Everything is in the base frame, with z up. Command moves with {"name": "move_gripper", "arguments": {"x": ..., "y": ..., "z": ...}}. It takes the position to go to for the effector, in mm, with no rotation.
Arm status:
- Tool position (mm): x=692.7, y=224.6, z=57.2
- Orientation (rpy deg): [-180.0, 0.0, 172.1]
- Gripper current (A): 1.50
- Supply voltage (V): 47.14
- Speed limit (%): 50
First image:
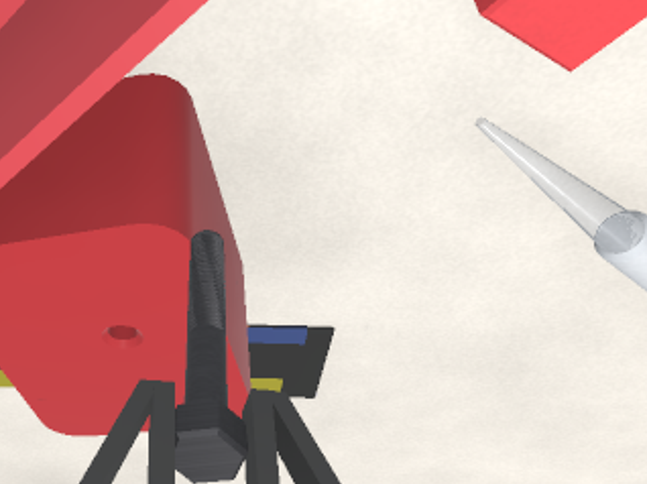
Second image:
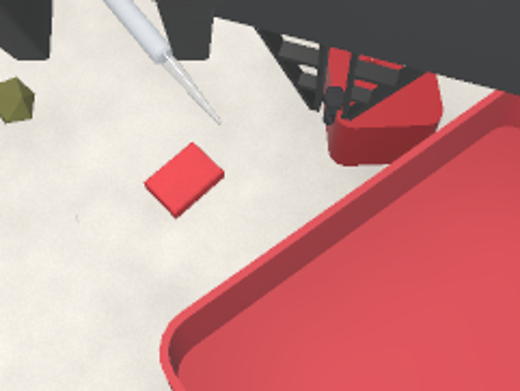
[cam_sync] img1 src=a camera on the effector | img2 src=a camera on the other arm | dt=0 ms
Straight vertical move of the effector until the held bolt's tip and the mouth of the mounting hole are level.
{"name": "move_gripper", "arguments": {"x": 692.7, "y": 224.6, "z": 54.1}}
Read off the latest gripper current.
1.50 A
